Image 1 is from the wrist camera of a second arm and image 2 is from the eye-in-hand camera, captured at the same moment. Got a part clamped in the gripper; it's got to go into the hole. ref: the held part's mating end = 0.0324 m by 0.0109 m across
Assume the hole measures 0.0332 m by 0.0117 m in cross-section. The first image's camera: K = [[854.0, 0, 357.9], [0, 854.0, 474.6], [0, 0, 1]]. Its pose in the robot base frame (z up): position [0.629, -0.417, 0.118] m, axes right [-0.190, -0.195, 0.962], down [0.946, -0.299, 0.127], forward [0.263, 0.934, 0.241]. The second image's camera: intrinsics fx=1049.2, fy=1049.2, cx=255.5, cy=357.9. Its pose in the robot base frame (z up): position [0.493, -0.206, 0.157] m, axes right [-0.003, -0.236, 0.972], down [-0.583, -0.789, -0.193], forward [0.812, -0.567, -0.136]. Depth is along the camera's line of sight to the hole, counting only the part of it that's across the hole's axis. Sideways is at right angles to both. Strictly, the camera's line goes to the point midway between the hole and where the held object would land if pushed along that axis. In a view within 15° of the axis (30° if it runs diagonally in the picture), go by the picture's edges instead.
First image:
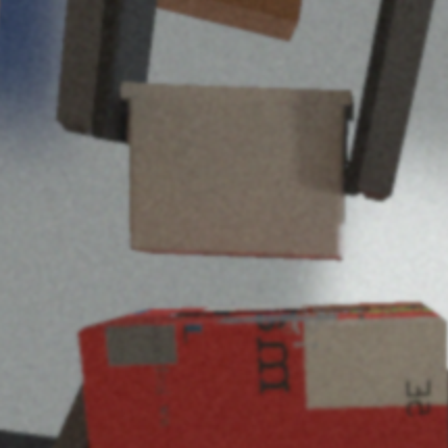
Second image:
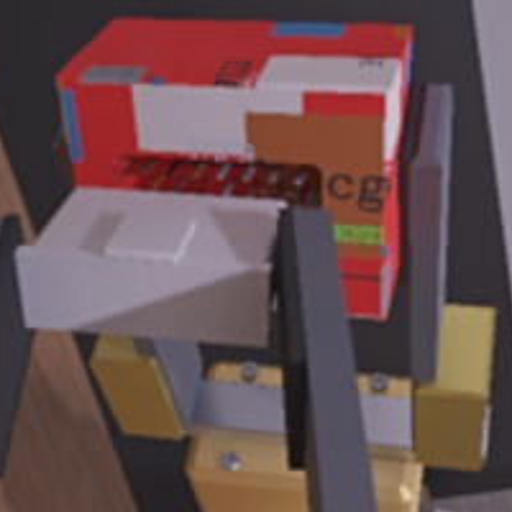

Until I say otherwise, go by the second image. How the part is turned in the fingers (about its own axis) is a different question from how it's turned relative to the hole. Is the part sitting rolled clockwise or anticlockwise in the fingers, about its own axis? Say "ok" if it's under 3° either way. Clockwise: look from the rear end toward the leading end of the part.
ok
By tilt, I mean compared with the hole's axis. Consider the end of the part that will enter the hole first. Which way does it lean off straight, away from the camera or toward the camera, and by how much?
Away from the camera, 5°
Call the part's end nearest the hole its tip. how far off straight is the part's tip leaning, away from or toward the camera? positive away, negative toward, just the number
+5°
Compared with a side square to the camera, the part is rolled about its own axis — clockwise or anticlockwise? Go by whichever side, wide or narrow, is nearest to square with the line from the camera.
anticlockwise
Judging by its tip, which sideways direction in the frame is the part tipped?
Left
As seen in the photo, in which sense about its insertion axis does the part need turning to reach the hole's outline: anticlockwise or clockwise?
anticlockwise
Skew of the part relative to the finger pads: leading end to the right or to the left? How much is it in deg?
right, 10°
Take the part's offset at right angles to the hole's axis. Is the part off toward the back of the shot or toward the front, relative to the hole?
Toward the back
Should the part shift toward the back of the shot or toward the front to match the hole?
Toward the front
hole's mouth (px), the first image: (268, 311)
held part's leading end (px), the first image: (240, 255)
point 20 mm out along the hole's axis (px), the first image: (261, 181)
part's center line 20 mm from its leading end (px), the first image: (241, 121)
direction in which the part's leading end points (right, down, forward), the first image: [-0.04, 0.98, 0.19]
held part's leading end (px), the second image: (180, 226)
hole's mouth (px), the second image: (217, 194)
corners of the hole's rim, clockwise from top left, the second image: (113, 154), (321, 164), (322, 233), (122, 221)
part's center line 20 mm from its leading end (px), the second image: (148, 287)
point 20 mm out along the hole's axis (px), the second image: (183, 256)
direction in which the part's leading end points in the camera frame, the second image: [0.15, -0.52, 0.84]
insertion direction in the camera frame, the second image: [0.22, -0.57, 0.80]
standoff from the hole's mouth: 8.9 mm
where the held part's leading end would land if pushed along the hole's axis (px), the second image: (195, 200)
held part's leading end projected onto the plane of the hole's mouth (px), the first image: (243, 312)
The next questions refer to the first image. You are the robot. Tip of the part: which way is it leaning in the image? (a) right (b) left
b
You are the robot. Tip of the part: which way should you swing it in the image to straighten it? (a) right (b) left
a
